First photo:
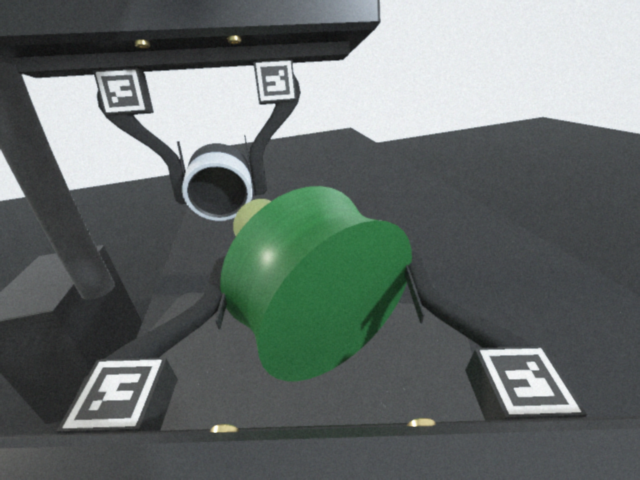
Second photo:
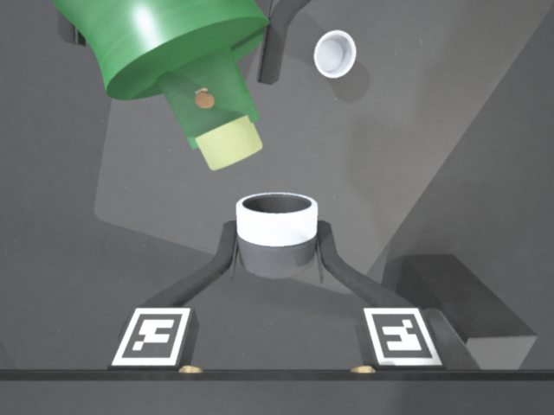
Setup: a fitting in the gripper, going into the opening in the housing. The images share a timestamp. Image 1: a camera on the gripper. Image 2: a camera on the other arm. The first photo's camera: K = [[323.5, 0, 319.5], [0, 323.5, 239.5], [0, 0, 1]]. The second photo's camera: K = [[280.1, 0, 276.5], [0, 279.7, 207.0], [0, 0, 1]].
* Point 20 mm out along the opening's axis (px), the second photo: (277, 147)
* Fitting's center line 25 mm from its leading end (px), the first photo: (285, 249)
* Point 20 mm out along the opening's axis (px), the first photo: (216, 217)
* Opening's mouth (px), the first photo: (218, 193)

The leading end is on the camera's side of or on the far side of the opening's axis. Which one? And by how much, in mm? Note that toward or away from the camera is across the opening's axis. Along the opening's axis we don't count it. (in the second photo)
8 mm to the far side

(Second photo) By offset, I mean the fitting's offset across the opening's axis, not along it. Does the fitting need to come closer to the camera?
Yes.
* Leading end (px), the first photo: (256, 221)
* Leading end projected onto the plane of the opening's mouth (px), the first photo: (254, 203)
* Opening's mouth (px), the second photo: (277, 202)

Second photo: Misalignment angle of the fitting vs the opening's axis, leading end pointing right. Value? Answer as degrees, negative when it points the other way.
23

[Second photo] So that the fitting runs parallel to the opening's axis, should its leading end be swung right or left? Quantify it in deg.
23 degrees left
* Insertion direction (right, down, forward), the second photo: [0.00, 0.95, 0.30]

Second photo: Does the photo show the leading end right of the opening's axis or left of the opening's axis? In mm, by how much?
14 mm left
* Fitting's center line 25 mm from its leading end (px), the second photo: (206, 92)
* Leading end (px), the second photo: (237, 158)
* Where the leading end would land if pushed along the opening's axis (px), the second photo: (239, 197)

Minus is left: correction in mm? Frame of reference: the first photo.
-16 mm

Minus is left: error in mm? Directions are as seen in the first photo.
16 mm
